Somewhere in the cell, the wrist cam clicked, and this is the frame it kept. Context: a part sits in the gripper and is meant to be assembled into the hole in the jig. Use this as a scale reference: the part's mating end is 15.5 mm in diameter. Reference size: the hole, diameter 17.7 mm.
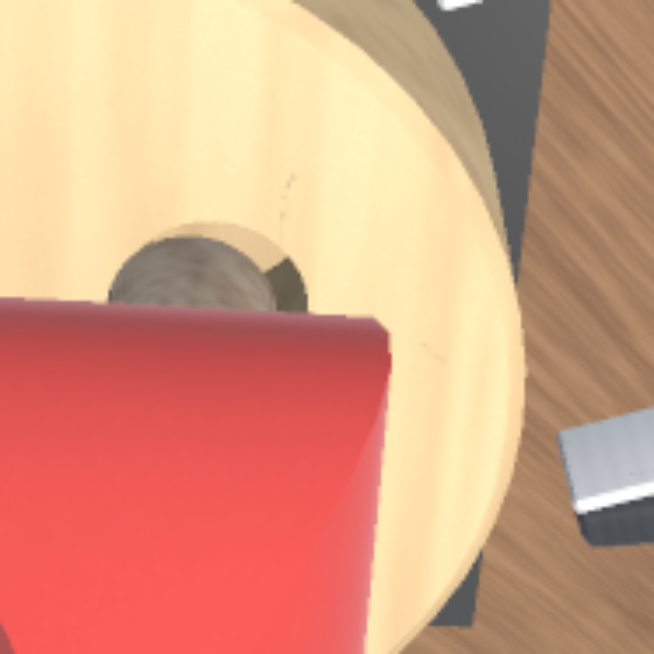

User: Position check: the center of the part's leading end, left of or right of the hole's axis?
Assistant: Left
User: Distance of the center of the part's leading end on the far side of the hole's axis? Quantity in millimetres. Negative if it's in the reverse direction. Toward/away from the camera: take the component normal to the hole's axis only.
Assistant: -0.1
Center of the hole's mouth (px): (212, 308)
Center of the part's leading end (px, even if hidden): (191, 308)
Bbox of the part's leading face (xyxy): [112, 236, 271, 377]
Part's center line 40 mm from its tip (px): (156, 563)
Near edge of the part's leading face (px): (201, 236)
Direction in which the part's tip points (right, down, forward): [-0.01, -0.53, 0.85]
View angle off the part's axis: 28.0°
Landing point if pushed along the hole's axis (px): (192, 304)
